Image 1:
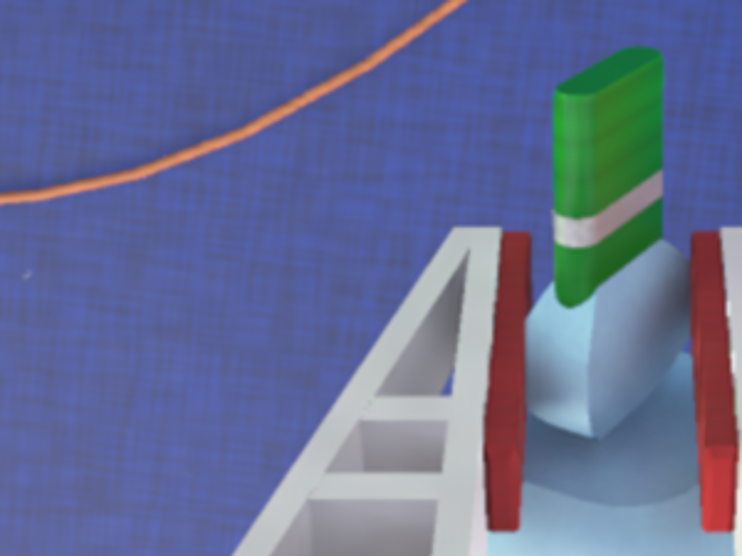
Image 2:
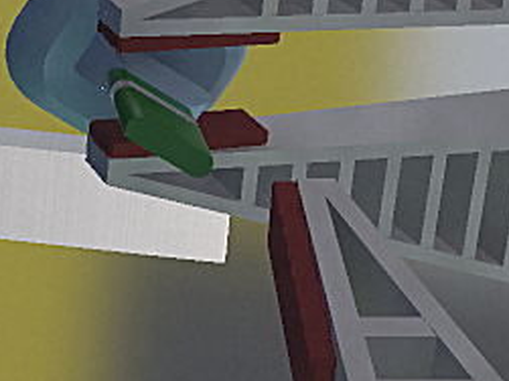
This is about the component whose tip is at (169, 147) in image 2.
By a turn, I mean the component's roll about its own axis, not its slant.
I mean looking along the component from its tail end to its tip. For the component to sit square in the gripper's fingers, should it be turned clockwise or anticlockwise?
Clockwise
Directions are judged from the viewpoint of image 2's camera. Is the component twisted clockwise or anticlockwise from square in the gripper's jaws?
Clockwise
